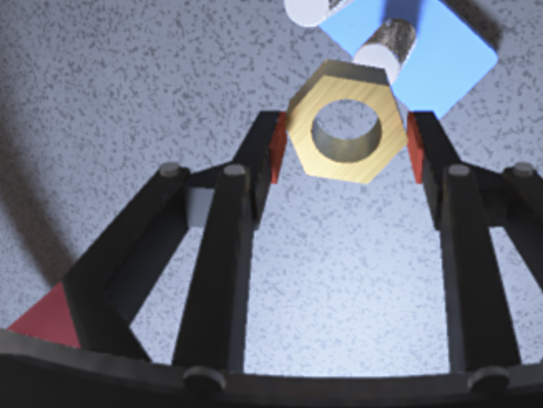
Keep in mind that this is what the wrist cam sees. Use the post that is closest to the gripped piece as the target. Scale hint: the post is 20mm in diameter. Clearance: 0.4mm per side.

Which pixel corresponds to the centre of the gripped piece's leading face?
[346, 110]
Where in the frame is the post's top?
[375, 66]
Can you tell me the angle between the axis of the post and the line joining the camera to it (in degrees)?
20.5
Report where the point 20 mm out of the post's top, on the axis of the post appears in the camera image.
[363, 82]
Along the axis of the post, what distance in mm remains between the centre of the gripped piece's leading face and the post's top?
43.8 mm
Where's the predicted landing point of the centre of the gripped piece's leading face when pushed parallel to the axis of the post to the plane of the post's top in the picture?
[375, 70]
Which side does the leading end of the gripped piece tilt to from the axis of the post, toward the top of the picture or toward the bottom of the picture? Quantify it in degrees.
0.4° up
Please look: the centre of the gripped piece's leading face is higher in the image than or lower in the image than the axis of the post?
lower
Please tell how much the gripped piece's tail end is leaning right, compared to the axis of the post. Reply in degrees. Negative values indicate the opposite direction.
15.0
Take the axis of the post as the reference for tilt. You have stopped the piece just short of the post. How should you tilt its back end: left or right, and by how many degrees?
Left, 15.0°
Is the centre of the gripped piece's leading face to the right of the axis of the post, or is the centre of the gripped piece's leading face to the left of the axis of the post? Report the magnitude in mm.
0.0 mm
